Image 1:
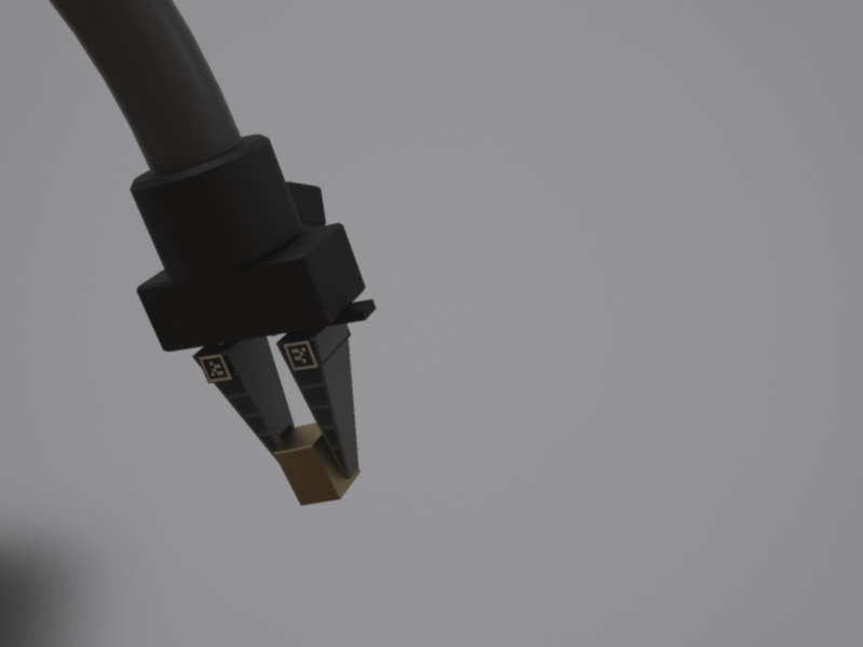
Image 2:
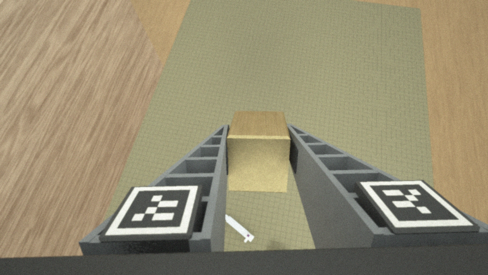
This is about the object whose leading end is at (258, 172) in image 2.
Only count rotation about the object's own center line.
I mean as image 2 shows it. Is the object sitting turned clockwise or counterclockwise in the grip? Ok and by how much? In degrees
5° clockwise

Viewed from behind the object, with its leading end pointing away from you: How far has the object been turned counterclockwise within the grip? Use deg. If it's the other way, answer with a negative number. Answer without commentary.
-5

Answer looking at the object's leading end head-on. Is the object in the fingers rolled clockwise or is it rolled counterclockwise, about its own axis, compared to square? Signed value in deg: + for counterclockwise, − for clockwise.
5

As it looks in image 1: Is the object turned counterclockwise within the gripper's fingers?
yes
